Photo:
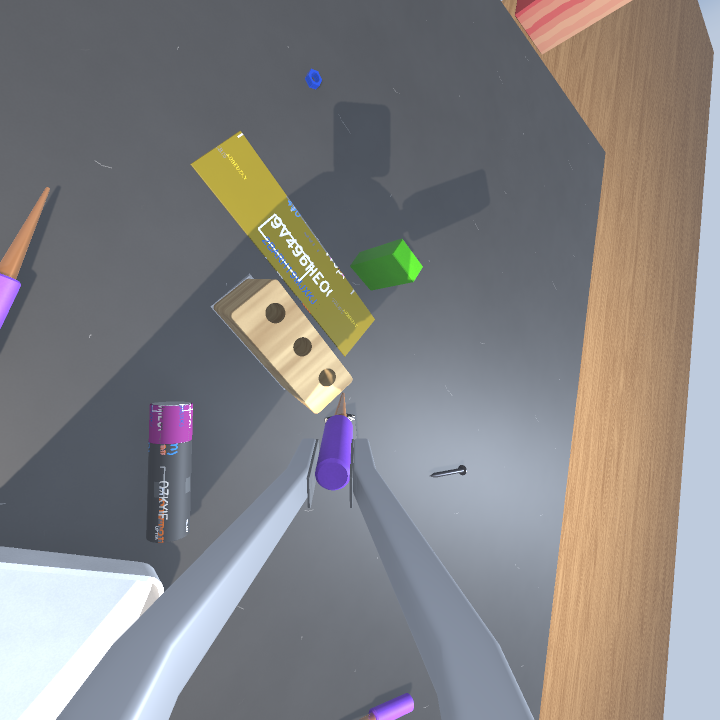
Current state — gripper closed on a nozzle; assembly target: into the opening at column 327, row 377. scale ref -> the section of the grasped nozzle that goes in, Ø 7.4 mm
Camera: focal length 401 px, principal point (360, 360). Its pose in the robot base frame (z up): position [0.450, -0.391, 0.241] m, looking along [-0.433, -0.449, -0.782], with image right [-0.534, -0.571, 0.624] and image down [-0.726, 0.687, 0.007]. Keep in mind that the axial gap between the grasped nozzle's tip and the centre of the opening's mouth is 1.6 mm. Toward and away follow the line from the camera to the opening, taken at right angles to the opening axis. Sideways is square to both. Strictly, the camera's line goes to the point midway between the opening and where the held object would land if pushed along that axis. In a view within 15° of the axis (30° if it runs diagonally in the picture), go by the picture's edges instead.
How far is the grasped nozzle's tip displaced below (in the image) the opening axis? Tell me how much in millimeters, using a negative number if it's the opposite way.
+3.1
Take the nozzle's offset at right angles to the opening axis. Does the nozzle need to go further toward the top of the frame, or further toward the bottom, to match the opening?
Further toward the top
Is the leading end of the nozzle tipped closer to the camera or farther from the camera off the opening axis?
farther
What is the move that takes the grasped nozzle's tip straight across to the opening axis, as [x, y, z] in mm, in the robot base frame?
[12.8, 0.9, -0.2]
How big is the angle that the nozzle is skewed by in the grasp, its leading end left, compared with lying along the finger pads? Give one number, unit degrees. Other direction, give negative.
0
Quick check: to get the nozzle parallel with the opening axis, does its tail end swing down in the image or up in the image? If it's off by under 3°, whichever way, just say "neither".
up
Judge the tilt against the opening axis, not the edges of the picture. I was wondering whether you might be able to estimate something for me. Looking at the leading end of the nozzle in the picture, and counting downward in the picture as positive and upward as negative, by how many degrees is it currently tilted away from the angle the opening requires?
-17°
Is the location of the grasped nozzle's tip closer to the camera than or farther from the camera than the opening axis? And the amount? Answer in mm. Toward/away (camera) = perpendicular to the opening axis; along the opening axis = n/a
farther, 12.4 mm
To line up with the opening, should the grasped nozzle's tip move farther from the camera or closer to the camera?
closer
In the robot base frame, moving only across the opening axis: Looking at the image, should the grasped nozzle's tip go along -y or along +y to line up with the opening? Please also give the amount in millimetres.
+y, 0.9 mm
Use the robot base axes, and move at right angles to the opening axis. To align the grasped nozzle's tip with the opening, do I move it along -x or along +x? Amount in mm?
+x, 12.8 mm
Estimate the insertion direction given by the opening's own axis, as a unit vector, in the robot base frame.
[0.00, -0.25, -0.97]
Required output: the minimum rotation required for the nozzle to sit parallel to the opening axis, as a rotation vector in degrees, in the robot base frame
[23, -14, 4]
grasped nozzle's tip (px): (343, 393)
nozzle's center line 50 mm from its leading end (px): (338, 431)
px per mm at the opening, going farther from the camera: 1.7
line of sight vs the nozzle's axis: 19°
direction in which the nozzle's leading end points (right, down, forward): [0.00, -0.24, 0.97]
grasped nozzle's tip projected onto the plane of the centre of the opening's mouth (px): (341, 392)
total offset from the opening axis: 12.8 mm
